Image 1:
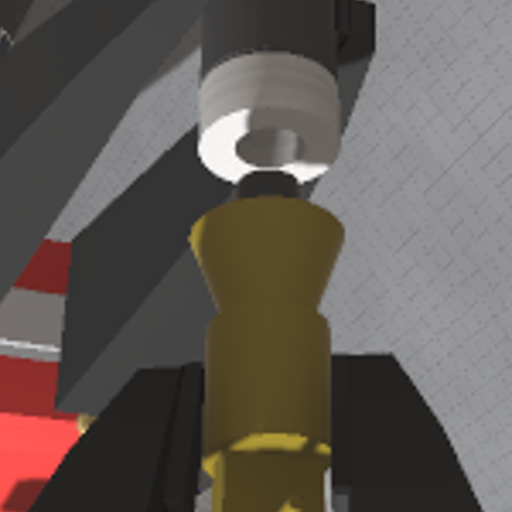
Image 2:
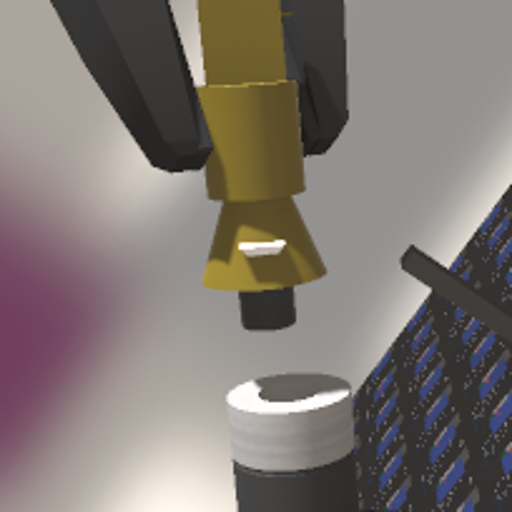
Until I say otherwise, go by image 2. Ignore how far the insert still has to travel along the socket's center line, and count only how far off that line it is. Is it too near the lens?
No

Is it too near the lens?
No

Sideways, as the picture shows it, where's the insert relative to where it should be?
Too far left
